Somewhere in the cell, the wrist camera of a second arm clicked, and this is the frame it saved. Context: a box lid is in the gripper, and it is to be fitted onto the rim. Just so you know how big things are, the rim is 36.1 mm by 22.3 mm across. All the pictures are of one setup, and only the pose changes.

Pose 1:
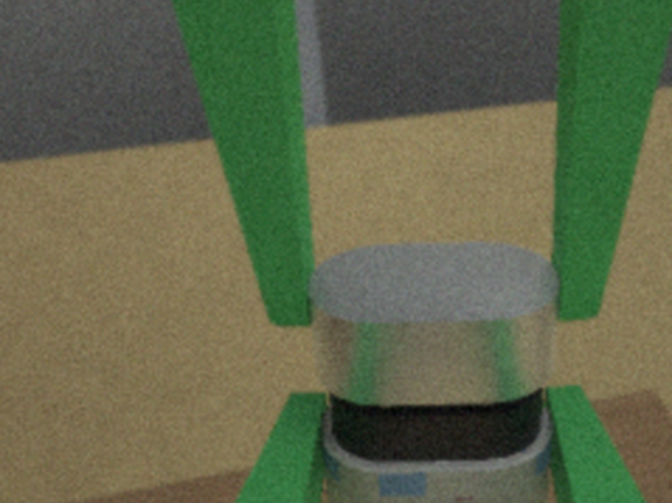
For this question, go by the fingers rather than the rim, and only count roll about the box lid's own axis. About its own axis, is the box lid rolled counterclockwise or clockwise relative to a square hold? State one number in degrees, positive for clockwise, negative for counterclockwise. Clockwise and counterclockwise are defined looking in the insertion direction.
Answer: 0

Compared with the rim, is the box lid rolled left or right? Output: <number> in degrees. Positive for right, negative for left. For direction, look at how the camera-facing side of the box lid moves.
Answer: 0

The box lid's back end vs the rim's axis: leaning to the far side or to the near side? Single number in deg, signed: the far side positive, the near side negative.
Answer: 0

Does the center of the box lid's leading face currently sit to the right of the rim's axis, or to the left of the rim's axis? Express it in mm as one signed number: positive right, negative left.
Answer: 0.0

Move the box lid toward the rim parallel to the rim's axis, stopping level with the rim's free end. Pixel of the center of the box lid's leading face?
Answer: x=435, y=374

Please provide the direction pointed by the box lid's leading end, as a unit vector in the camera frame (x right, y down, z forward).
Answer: [0.01, 0.90, 0.43]

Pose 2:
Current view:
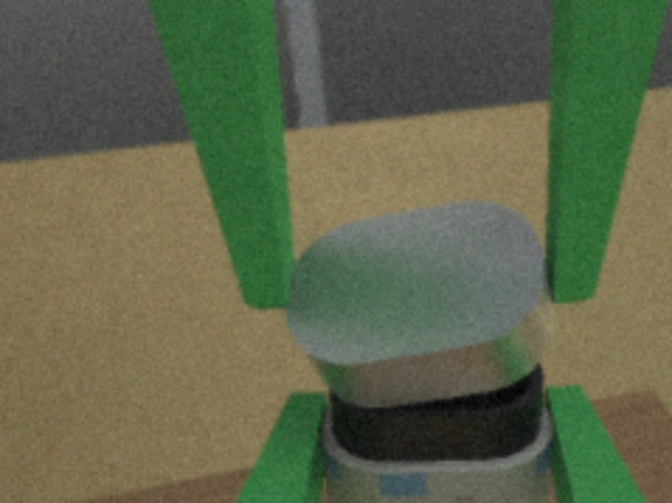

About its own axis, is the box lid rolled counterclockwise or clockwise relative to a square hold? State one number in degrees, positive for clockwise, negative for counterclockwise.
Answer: -3

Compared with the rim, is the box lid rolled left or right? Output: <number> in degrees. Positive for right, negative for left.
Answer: 0

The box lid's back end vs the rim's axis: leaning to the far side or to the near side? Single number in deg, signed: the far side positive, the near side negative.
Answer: -28

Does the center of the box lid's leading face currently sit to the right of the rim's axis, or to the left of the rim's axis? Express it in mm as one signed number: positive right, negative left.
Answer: -0.4

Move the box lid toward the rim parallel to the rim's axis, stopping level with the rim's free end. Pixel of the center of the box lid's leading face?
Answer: x=433, y=374

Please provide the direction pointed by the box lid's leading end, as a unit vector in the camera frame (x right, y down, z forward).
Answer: [0.19, 0.59, 0.79]

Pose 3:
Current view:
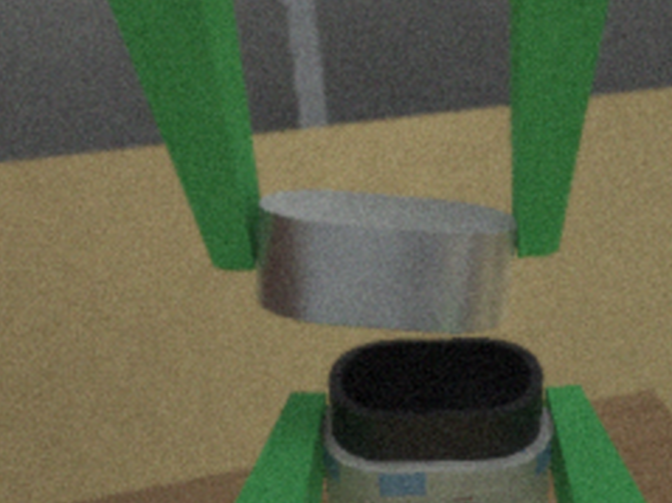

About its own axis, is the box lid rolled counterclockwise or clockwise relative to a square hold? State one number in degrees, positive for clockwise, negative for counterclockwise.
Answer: -1

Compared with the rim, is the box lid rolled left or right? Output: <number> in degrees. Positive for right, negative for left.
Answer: 0

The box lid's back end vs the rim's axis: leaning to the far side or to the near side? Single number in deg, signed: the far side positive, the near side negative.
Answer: 13

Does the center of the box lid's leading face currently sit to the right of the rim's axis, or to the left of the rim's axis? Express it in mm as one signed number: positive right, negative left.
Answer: -8.2

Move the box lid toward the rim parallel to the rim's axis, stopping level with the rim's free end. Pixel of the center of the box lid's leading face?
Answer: x=386, y=382

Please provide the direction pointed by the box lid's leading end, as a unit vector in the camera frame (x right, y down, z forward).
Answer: [-0.09, 0.97, 0.21]

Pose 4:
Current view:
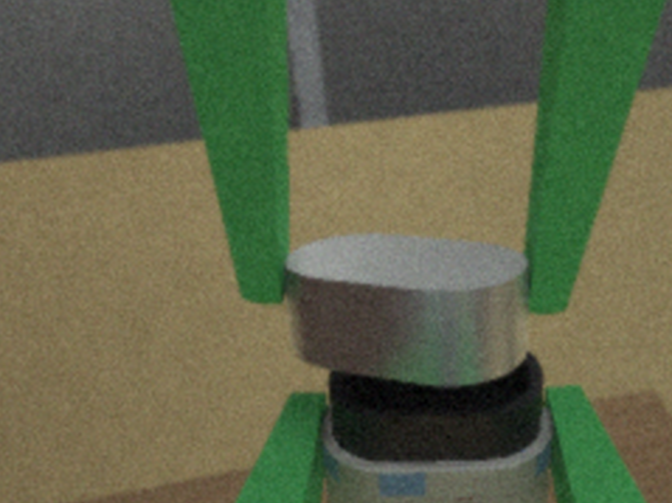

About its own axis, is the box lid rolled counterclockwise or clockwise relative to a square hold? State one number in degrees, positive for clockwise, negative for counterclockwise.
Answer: 24

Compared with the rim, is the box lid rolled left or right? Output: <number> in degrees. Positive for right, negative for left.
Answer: -23

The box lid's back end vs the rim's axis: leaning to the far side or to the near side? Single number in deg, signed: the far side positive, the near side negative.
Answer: 10

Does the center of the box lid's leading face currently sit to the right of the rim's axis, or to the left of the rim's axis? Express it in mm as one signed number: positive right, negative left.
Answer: -4.5

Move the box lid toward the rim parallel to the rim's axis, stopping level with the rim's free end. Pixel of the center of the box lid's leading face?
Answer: x=408, y=374

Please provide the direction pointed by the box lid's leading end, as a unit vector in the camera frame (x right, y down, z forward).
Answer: [0.02, 0.97, 0.26]

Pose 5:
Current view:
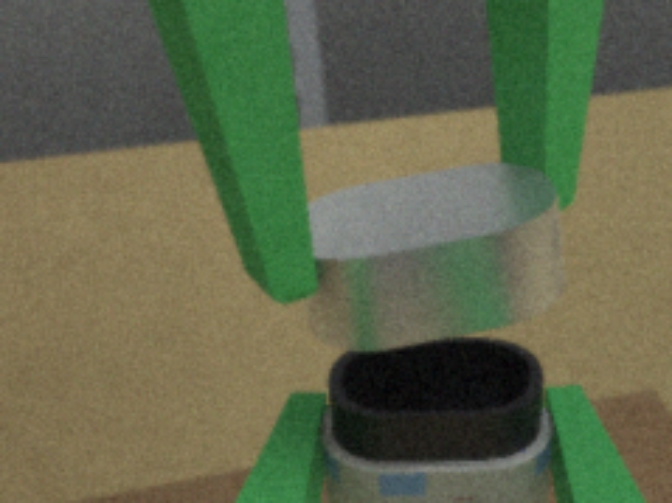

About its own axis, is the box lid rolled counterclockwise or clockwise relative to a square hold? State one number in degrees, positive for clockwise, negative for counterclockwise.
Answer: 25

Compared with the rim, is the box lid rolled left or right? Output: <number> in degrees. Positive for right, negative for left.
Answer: 6

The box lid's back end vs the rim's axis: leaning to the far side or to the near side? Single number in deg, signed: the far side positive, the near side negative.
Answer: 0

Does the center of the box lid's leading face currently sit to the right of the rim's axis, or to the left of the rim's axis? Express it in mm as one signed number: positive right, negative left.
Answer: 0.3

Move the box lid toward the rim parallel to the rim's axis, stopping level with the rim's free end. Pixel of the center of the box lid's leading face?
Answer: x=438, y=391

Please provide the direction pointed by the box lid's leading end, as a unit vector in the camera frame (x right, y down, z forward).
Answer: [0.14, 0.89, 0.43]

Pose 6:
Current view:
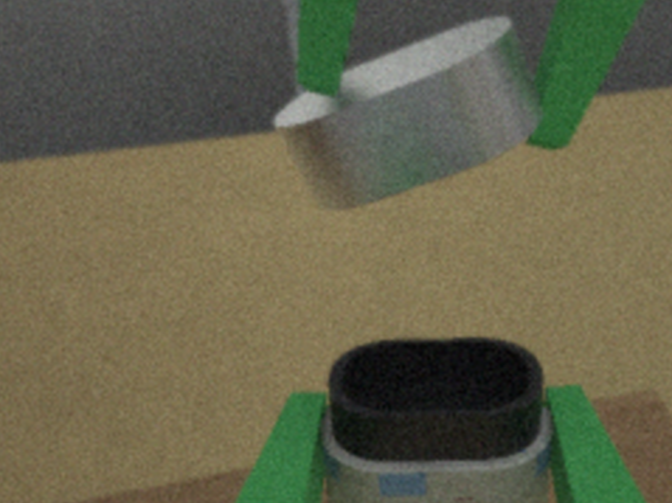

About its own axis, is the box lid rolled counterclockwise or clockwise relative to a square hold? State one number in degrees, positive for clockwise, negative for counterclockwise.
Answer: 9

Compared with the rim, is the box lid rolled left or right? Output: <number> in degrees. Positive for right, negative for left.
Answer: -8

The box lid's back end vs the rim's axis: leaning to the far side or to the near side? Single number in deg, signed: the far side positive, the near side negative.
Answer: 2

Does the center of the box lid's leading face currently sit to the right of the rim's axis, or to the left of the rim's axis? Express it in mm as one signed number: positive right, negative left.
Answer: -0.4

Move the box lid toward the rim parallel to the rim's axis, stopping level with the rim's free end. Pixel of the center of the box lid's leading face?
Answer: x=432, y=342

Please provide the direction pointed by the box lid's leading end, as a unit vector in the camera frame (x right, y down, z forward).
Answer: [0.38, 0.84, 0.38]
